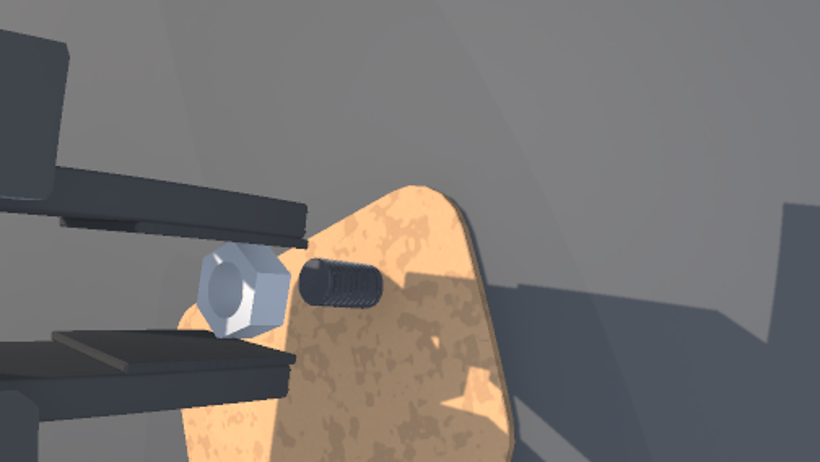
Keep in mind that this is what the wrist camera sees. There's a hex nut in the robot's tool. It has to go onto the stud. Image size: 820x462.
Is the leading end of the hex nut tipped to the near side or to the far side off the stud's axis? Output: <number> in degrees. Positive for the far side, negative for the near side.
+3
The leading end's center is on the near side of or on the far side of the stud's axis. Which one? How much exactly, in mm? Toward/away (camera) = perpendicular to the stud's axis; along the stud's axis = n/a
Far side, 0.2 mm
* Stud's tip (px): [313, 281]
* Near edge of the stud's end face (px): [329, 282]
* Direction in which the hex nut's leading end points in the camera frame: [0.74, 0.00, 0.68]
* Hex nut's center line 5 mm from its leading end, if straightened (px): [233, 289]
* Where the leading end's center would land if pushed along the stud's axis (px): [311, 294]
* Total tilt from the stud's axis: 3 degrees
